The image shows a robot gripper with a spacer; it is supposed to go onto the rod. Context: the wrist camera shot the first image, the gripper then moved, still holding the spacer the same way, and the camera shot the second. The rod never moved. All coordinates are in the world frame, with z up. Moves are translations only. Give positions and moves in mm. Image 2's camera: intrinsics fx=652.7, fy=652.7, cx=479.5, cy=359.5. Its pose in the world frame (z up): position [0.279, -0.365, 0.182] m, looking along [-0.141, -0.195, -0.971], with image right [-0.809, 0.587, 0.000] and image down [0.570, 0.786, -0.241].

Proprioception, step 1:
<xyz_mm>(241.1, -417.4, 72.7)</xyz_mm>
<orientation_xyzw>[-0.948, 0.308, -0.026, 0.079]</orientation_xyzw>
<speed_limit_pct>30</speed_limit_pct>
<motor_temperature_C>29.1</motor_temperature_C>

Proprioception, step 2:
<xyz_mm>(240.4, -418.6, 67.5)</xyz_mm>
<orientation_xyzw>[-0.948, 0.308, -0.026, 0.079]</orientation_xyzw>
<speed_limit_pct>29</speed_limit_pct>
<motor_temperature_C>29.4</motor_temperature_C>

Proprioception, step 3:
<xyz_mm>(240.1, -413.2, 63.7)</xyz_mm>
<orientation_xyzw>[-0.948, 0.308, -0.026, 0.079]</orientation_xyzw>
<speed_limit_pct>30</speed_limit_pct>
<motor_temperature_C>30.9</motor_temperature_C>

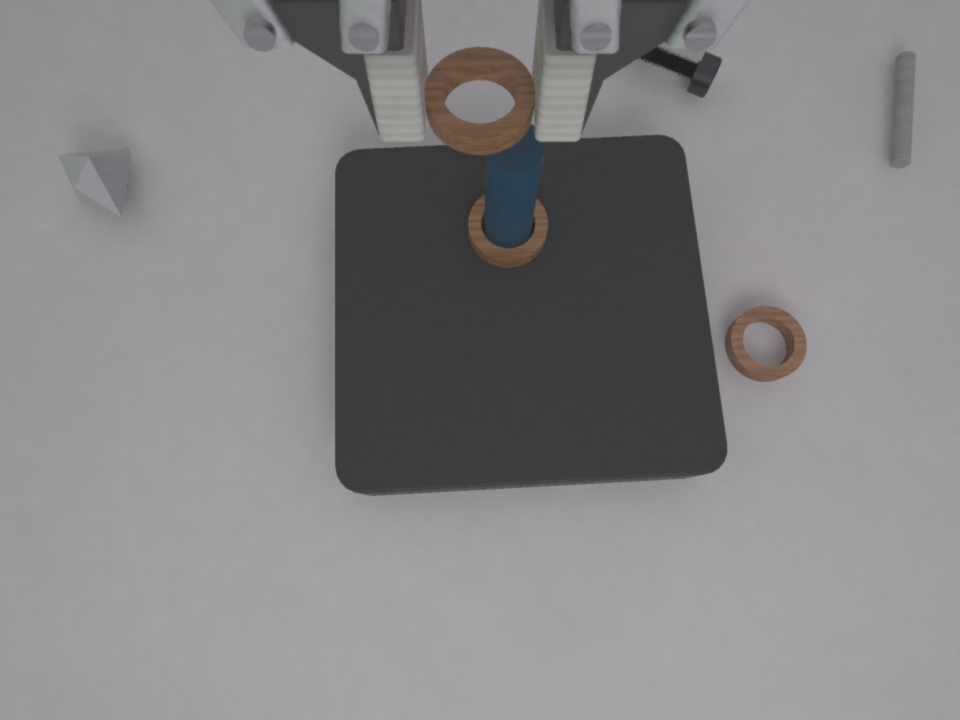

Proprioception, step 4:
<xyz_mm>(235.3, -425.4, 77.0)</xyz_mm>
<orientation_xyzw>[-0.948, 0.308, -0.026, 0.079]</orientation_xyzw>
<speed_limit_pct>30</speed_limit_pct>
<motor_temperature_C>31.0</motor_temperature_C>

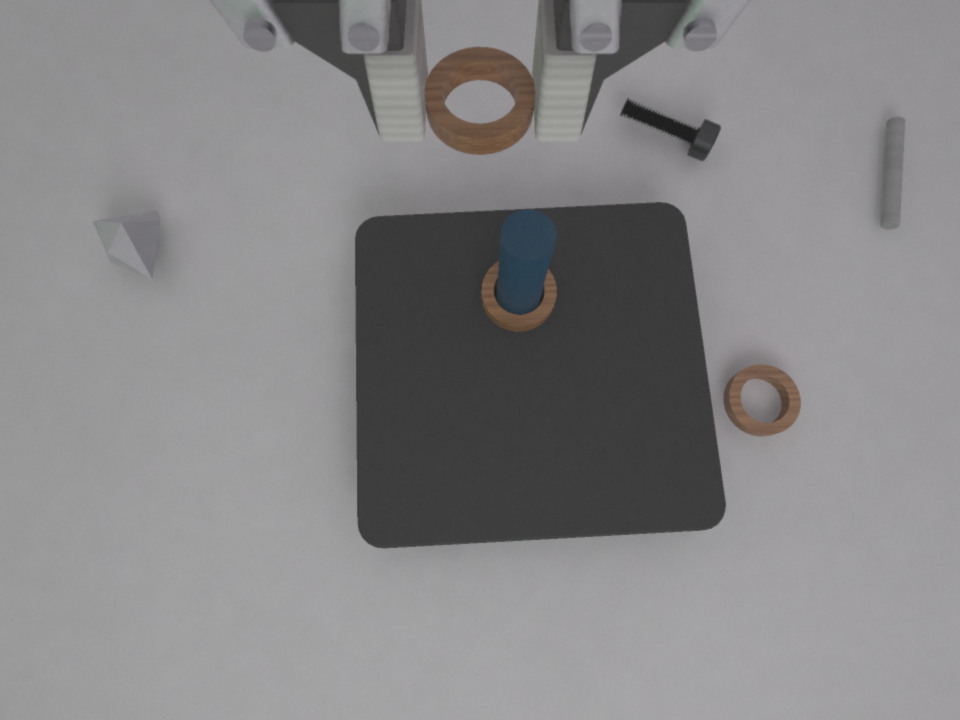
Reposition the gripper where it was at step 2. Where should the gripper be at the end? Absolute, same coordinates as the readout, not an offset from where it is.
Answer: (240.4, -418.6, 67.5)
